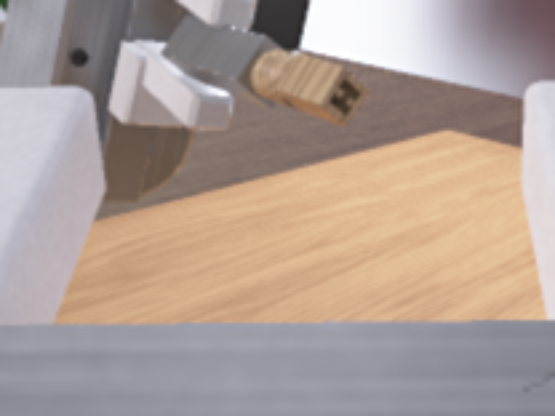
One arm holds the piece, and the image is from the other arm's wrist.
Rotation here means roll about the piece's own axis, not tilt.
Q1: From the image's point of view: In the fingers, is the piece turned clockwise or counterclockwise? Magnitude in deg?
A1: Clockwise, 31 degrees

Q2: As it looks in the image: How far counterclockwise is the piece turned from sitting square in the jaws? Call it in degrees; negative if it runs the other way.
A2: -31
